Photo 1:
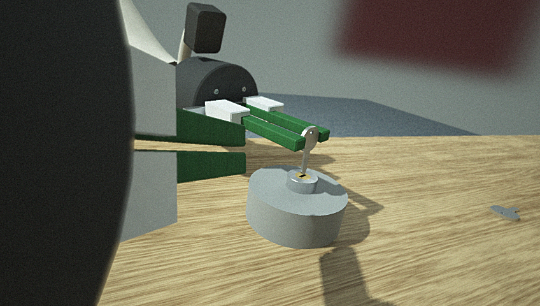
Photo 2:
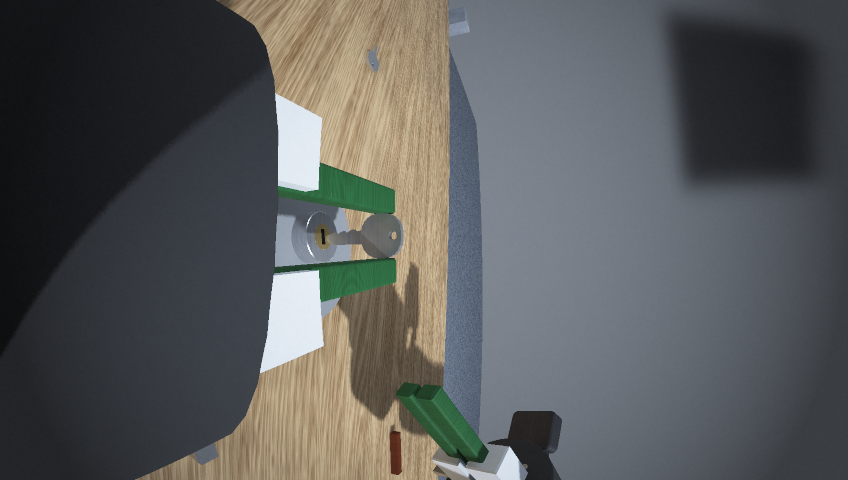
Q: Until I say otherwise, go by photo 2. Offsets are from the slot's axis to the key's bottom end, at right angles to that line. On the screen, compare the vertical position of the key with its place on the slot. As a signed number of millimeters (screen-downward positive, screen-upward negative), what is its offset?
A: +0.9 mm
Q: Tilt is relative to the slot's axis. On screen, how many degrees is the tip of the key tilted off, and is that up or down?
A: 4°, up
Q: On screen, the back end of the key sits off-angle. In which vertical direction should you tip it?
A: Up
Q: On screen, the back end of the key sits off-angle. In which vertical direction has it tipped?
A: Down
